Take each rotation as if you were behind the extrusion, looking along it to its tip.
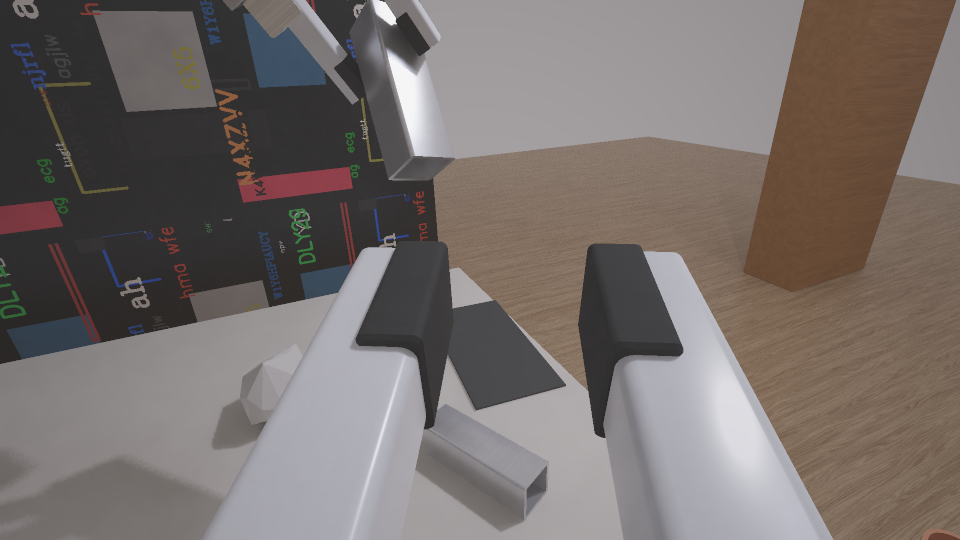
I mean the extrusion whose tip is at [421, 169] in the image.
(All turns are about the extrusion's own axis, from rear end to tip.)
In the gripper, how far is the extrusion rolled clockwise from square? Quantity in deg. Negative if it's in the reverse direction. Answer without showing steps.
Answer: +28
